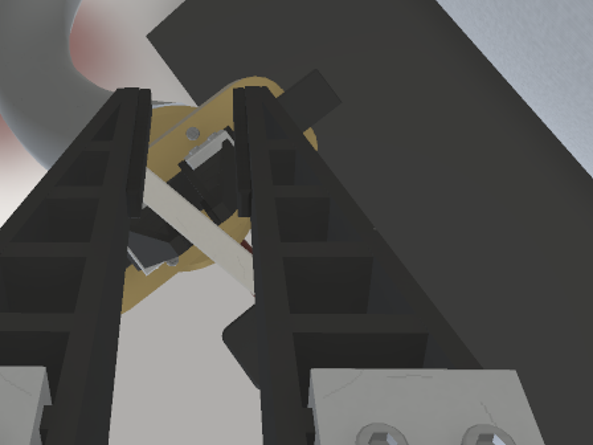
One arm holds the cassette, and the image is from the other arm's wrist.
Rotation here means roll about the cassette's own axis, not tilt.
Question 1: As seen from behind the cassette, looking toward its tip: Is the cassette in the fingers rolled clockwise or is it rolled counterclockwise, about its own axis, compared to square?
clockwise

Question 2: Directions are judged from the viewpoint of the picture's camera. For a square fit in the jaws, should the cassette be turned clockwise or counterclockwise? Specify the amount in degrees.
13° clockwise

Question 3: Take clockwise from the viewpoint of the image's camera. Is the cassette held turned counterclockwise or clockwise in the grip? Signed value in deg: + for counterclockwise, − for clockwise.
13
